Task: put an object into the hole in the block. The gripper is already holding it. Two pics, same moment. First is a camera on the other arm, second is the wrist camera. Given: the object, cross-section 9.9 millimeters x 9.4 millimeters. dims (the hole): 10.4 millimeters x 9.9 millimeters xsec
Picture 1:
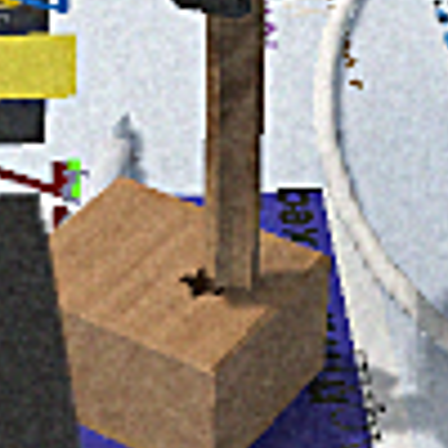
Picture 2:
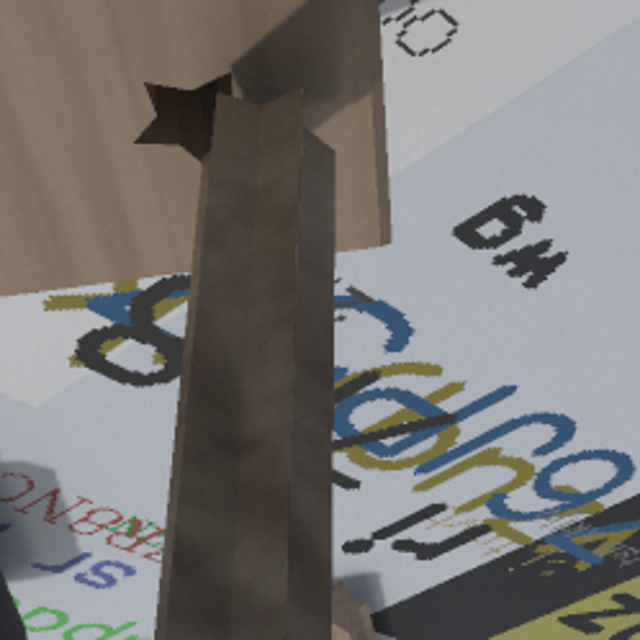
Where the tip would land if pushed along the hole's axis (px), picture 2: (262, 107)
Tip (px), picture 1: (231, 277)
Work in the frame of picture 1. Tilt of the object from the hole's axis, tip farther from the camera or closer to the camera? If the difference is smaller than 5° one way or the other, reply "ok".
Closer
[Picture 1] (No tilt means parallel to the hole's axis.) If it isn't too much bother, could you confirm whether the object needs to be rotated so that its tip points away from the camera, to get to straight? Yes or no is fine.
Yes
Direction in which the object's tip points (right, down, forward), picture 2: [0.00, -0.76, 0.64]
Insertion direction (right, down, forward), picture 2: [-0.12, -0.86, 0.50]
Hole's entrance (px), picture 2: (197, 119)
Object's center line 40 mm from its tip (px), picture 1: (236, 60)
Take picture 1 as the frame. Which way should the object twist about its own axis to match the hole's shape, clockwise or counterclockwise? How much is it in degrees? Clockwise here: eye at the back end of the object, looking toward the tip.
0°
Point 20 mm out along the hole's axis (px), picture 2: (217, 340)
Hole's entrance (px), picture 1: (206, 282)
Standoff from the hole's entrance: 3 mm
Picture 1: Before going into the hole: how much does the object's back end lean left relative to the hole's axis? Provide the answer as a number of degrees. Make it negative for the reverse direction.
0
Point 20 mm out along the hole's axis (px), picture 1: (207, 190)
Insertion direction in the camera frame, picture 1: [0.03, 0.84, 0.55]
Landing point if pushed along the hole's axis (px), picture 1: (231, 291)
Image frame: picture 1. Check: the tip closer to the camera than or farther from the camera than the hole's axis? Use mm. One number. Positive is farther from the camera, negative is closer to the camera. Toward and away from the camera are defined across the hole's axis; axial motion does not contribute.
-2
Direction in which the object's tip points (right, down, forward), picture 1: [0.01, 0.93, 0.36]
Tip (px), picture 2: (266, 137)
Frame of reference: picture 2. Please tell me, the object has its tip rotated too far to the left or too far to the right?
Too far to the right.
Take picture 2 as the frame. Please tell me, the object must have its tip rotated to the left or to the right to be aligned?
To the left.
